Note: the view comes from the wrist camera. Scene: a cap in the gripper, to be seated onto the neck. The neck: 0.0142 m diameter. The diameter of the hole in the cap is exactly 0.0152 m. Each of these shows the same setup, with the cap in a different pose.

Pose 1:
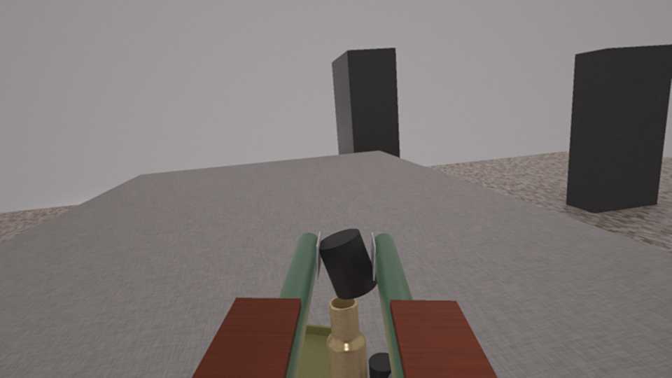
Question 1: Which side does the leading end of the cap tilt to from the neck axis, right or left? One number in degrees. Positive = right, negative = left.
16
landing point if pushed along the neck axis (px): (359, 314)

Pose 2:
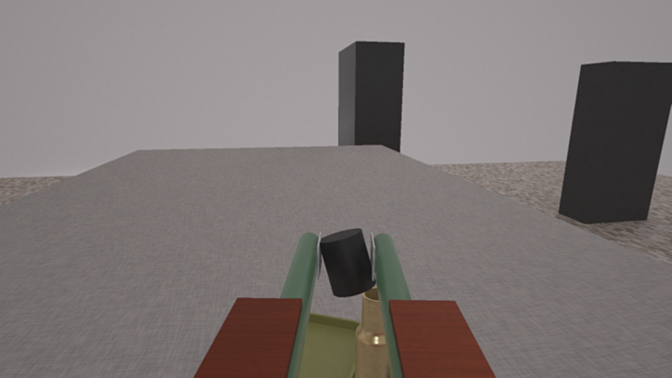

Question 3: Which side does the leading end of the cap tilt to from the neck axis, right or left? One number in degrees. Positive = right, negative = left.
16
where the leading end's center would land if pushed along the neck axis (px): (354, 304)

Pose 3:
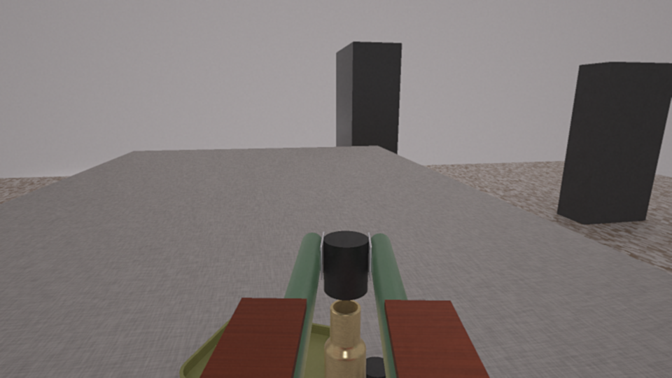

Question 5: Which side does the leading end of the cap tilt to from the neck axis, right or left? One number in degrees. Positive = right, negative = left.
0
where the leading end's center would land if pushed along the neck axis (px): (345, 306)
